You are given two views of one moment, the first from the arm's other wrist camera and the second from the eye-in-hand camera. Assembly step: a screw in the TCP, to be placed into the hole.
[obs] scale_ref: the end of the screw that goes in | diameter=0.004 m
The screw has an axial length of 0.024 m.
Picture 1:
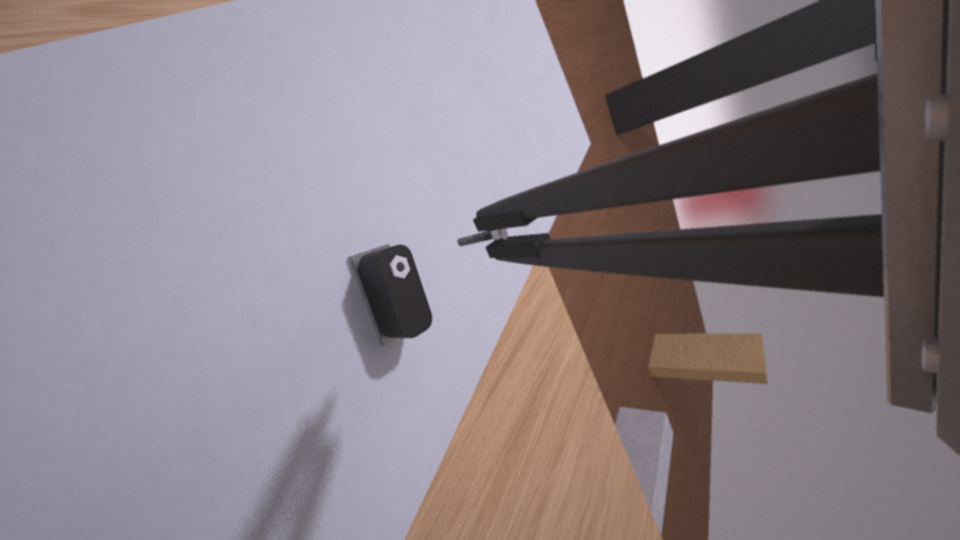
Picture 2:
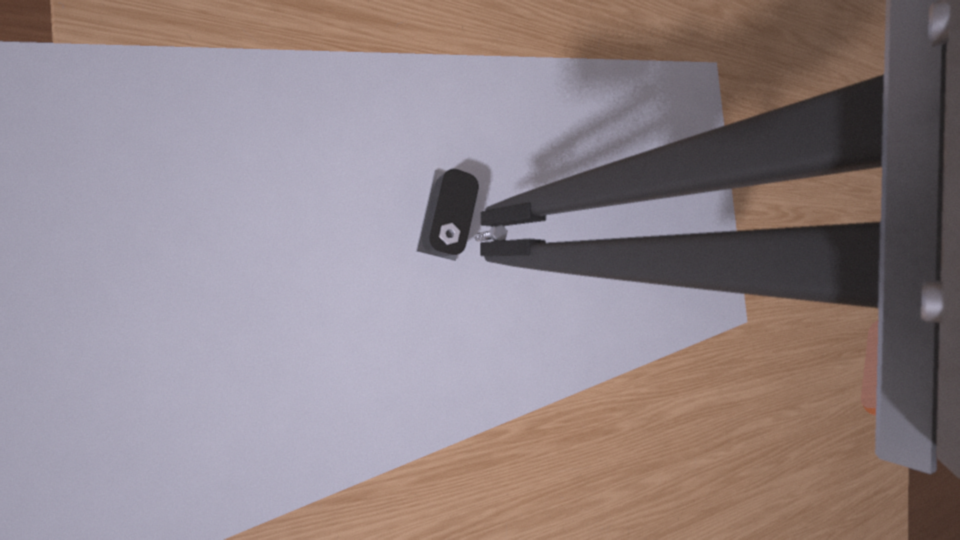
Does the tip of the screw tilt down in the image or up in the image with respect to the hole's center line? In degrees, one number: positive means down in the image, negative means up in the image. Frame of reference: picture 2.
0.0

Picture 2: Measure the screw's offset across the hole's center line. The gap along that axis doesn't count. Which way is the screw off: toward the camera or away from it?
Toward the camera, 2 mm.

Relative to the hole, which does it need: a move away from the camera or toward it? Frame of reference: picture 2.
away

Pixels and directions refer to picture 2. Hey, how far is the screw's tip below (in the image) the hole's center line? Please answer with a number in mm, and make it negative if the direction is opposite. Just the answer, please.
+5

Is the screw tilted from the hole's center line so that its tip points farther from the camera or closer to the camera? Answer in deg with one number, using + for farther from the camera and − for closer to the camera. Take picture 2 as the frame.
0.0
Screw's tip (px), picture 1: [459, 242]
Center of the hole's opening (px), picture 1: [400, 267]
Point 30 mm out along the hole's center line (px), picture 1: [440, 259]
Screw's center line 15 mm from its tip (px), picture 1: [486, 236]
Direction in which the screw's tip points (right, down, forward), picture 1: [-0.77, 0.12, 0.63]
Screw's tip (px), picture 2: [477, 237]
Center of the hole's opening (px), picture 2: [450, 233]
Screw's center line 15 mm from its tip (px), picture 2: [491, 234]
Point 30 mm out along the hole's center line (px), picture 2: [468, 228]
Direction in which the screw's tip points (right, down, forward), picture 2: [-0.38, -0.01, 0.92]
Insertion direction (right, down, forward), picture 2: [-0.38, -0.01, 0.92]
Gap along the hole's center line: 45 mm
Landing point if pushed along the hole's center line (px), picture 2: [448, 243]
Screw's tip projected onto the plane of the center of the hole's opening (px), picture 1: [396, 257]
